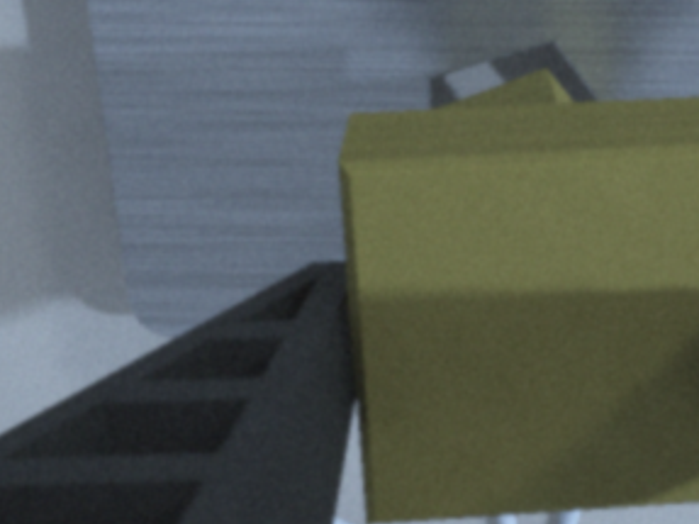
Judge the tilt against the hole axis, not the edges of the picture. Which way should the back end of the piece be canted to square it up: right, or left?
It should be canted left.
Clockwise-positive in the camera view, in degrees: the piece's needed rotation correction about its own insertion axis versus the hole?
2°
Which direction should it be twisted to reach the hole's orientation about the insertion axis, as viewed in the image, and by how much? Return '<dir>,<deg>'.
clockwise,2
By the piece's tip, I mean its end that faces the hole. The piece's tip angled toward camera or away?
away
